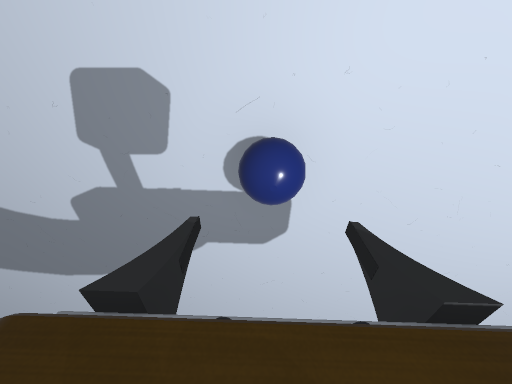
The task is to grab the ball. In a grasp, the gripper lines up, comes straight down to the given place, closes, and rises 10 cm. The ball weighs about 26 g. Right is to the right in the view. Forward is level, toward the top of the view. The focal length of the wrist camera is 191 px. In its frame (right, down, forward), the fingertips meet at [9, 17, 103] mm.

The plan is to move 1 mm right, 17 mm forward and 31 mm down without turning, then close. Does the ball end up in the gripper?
Yes

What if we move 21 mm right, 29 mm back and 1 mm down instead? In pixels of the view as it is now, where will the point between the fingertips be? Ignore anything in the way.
[305, 258]

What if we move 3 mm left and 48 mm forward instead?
[272, 135]

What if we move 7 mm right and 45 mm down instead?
[279, 183]

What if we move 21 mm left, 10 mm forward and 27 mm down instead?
[238, 183]

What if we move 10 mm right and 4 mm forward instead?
[292, 218]

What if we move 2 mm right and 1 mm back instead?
[278, 226]

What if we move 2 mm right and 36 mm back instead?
[274, 268]
